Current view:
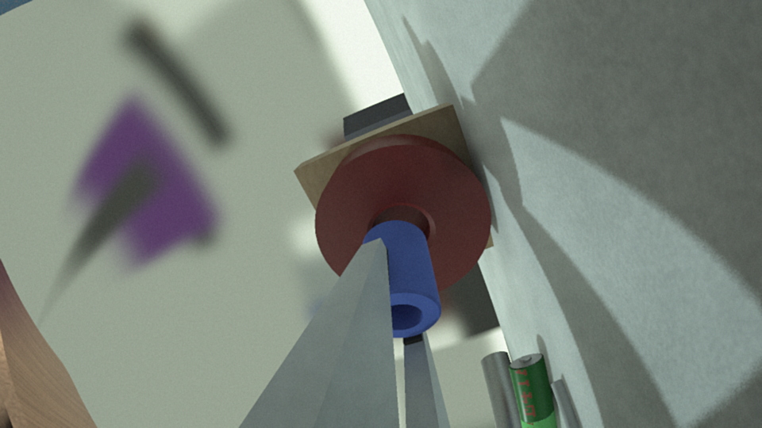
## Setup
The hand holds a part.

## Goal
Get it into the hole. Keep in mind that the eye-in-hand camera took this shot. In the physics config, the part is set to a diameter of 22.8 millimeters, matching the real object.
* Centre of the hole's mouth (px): [401, 234]

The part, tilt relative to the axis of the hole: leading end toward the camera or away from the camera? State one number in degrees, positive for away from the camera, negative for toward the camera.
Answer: -6

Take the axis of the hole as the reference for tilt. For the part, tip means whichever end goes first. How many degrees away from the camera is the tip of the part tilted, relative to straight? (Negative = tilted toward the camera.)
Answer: -6°
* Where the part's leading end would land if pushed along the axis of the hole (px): [394, 227]
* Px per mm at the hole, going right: 2.5
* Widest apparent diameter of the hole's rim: 59 px
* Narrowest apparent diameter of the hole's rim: 50 px
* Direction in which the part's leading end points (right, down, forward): [-0.01, -0.54, 0.84]

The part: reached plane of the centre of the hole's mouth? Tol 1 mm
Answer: No
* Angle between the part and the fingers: 6°
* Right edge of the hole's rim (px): [430, 232]
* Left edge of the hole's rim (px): [371, 235]
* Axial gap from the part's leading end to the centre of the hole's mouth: 14 mm

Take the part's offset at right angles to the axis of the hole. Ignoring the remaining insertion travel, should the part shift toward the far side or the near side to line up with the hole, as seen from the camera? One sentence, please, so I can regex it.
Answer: It should shift toward the far side.

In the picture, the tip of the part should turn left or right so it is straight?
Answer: right

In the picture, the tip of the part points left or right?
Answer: left
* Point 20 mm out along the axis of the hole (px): [403, 264]
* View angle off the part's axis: 40°
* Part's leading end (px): [394, 247]
